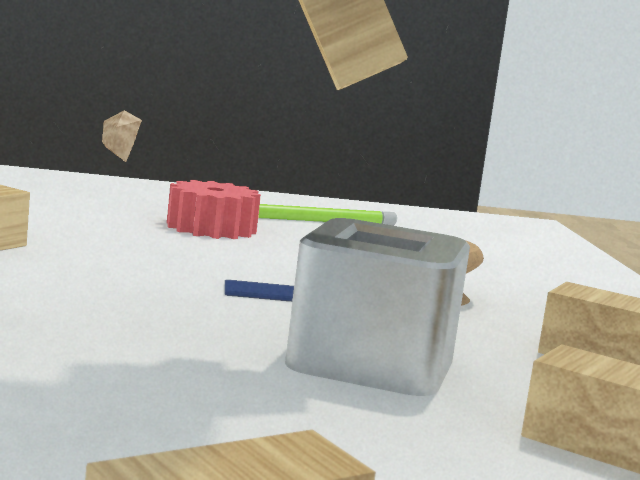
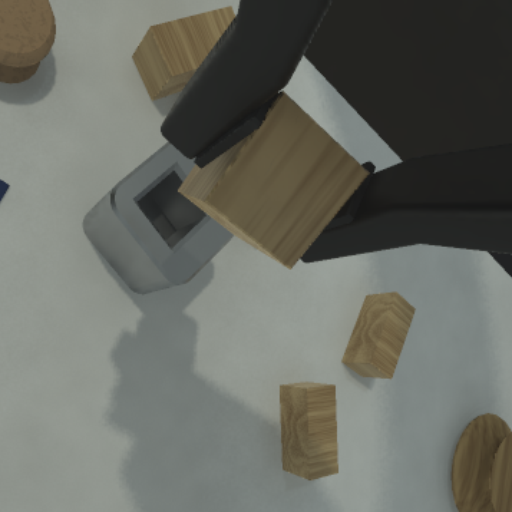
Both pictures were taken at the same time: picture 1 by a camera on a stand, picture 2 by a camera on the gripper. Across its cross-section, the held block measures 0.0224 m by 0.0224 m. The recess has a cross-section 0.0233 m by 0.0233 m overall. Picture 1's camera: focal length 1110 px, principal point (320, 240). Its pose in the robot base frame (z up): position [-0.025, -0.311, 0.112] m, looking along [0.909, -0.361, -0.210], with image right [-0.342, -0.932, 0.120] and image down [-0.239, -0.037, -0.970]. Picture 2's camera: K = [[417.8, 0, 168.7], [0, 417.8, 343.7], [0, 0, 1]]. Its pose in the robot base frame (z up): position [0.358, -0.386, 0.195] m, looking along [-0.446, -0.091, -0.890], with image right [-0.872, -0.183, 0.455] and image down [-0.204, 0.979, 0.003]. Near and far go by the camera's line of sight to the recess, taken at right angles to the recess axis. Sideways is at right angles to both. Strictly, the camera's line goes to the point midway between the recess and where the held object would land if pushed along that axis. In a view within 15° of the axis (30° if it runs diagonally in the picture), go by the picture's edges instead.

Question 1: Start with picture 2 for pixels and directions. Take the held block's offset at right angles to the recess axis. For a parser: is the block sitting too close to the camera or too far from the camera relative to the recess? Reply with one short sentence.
It is too close to the camera.
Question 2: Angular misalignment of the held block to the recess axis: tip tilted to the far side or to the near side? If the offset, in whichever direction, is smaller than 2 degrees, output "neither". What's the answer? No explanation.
Far side
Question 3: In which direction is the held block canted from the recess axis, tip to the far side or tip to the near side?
Far side
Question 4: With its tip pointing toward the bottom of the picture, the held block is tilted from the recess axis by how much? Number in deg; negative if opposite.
-7
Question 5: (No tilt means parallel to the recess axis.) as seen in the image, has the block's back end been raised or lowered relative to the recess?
it's been lowered.
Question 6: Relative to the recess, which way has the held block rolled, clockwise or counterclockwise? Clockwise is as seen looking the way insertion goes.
Counterclockwise
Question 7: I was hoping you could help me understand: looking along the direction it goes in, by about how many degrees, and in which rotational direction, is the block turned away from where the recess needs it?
17° counterclockwise
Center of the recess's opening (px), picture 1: (385, 236)
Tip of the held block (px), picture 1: (371, 75)
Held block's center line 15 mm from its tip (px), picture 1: (352, 30)
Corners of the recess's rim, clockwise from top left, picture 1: (342, 237), (358, 224), (427, 236), (415, 249)
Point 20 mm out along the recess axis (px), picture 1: (394, 175)
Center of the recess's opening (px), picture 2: (175, 207)
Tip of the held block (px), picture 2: (229, 181)
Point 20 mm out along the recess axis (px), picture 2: (200, 192)
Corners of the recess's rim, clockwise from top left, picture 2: (139, 200), (176, 168), (209, 214), (174, 247)
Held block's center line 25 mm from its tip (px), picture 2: (250, 183)
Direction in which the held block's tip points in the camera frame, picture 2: [-0.08, -0.38, 0.92]
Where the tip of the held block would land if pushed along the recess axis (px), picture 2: (157, 223)
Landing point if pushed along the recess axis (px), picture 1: (351, 230)
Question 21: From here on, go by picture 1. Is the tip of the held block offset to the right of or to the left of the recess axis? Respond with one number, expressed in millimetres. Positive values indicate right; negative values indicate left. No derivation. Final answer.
-11.2
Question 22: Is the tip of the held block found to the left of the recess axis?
Yes
